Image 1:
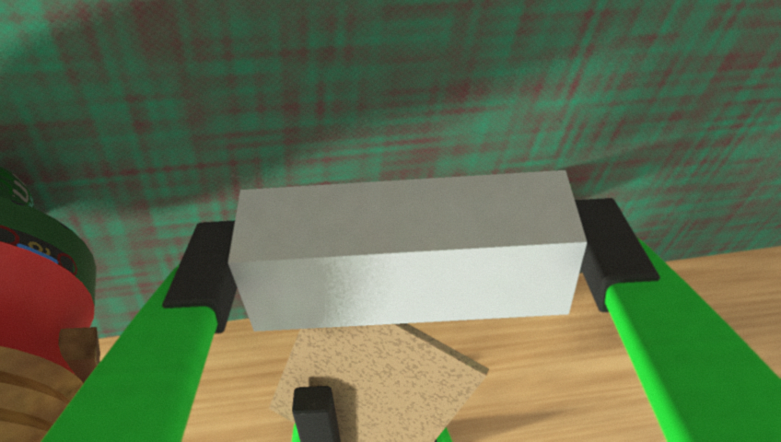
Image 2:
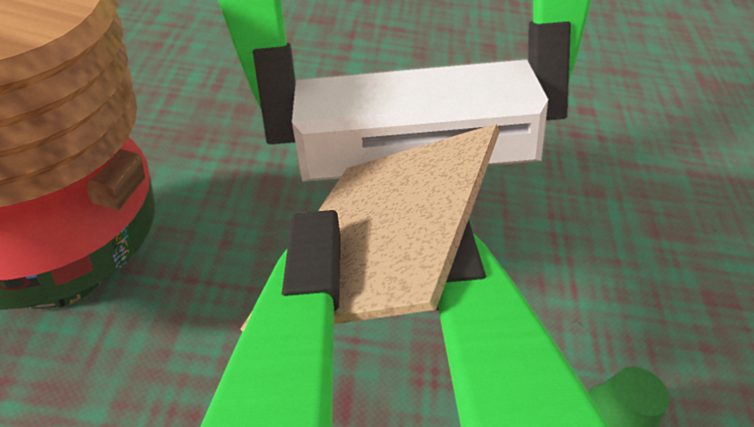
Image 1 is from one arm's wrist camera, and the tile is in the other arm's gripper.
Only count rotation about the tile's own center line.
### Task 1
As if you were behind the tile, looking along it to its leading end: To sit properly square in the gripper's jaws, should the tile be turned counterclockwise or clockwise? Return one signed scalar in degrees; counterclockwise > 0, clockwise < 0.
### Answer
-24
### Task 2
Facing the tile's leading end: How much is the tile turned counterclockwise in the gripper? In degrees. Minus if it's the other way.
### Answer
-24
